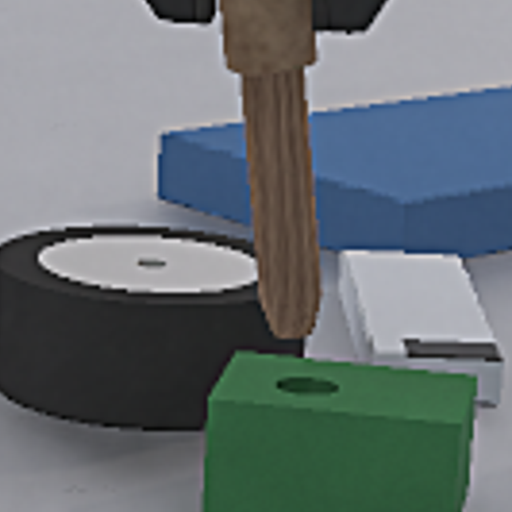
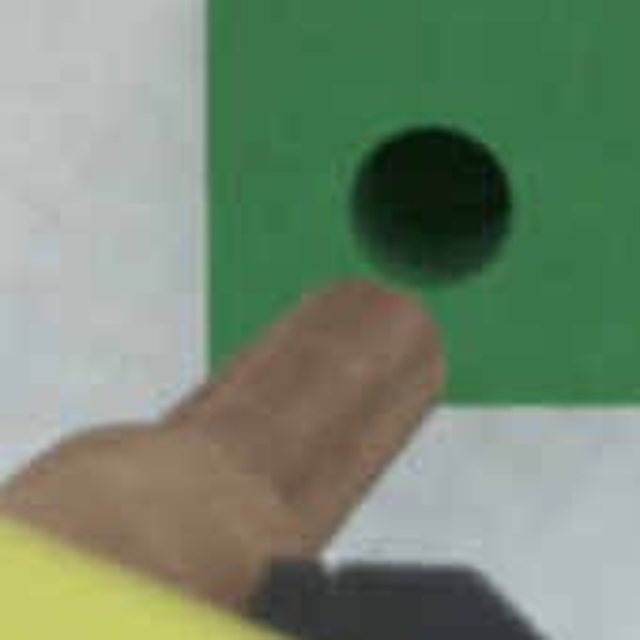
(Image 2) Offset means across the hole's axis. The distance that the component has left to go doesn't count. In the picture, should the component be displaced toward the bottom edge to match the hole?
No
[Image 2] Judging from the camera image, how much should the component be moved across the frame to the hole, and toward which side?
1.9 mm toward the right
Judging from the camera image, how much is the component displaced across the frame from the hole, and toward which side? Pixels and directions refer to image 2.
1.9 mm toward the left
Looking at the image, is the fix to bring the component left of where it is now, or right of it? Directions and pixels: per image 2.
The fix is to bring it right.
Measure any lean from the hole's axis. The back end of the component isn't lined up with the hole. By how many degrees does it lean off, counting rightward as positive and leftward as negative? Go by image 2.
-8°
